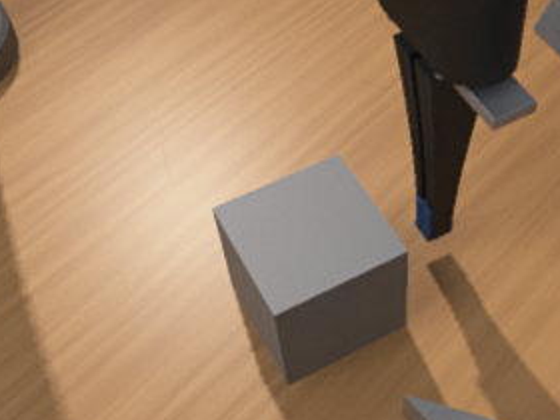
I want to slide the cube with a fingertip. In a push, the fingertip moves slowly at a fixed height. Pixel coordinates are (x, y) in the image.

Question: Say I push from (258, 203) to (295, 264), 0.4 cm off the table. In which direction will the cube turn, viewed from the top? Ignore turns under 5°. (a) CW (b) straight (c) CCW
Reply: b
